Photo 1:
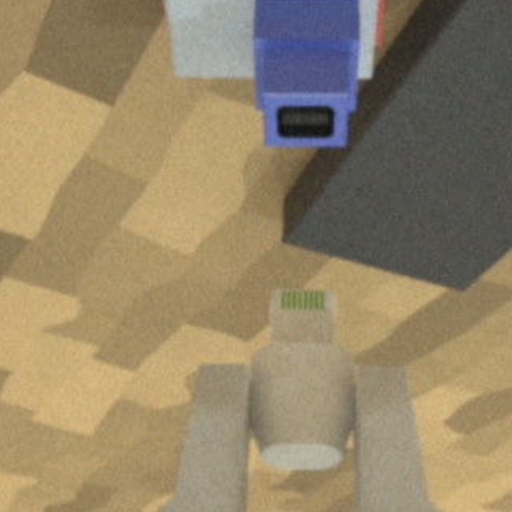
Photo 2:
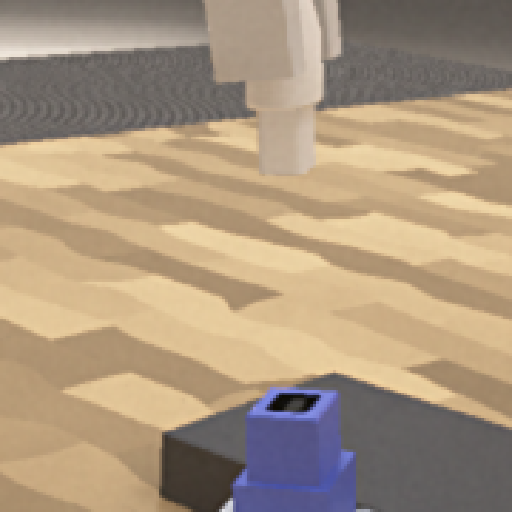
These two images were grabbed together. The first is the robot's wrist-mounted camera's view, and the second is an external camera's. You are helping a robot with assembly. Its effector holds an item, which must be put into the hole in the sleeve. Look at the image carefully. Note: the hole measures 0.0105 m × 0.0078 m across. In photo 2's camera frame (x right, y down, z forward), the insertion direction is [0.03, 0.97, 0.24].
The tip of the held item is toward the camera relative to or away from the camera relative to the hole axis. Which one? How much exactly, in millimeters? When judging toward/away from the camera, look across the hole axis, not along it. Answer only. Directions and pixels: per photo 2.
0 mm
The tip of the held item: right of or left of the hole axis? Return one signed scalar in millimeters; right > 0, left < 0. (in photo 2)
0
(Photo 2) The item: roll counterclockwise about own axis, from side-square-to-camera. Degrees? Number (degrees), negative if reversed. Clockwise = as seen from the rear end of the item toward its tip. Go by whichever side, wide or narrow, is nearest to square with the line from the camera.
-16
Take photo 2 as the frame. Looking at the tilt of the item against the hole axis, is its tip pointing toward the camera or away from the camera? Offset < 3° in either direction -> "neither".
neither
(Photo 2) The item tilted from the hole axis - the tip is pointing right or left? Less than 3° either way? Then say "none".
none
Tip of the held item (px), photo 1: x=303, y=303
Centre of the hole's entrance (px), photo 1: x=305, y=122
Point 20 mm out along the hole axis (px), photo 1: x=304, y=207
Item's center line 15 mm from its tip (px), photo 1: x=302, y=382
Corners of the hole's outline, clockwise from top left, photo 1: x=276, y=105, x=335, y=105, x=333, y=138, x=276, y=138
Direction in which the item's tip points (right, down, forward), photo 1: [0.02, -0.88, 0.47]
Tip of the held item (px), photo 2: x=287, y=170
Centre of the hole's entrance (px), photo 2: x=293, y=402
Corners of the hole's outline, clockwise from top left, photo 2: x=279, y=391, x=323, y=394, x=307, y=414, x=262, y=411
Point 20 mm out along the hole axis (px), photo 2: x=290, y=288
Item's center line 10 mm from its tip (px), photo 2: x=285, y=109
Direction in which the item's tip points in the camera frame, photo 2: [0.03, 0.97, 0.23]
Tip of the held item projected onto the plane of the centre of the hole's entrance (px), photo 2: x=293, y=402
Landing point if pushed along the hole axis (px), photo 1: x=305, y=122
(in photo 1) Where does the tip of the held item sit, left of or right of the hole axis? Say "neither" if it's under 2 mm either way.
neither
